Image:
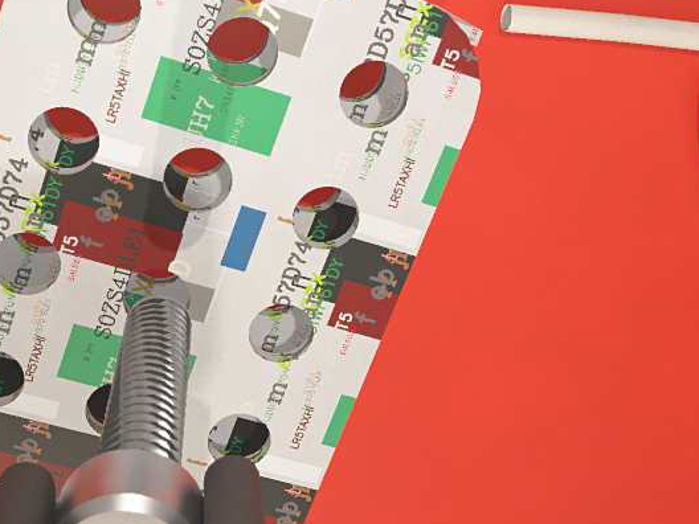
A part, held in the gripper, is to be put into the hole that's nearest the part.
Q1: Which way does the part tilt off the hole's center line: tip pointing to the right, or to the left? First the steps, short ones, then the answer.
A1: Tip at (158, 322)
30 mm back along its center line: (142, 434)
If it were straight, that would be at (152, 434)
The difference has a component of 9.5 px to the left
At about 6.99 px/mm, that's 9.5 / 6.99 = 1.4 mm
Its back end leans asin(1.4 / 30) = 3° that way, so its tip points to the right
Answer: Right
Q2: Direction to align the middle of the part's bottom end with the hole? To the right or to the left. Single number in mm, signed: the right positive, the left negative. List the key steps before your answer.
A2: Tip at (158, 322), hole at (156, 299)
Gap along the axis ≈ 8.3 mm
Pushed straight in, it lands at (160, 299)
Its miss has a component of 3.8 px to the right
Scale that way ≈ 5.32 px/mm
Offset = 3.8 / 5.32 = 0.7 mm
Answer: -0.7
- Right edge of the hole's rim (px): (190, 300)
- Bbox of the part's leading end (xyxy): [126, 293, 191, 351]
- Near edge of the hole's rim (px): (158, 269)
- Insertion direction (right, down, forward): [-0.06, -0.25, 0.97]
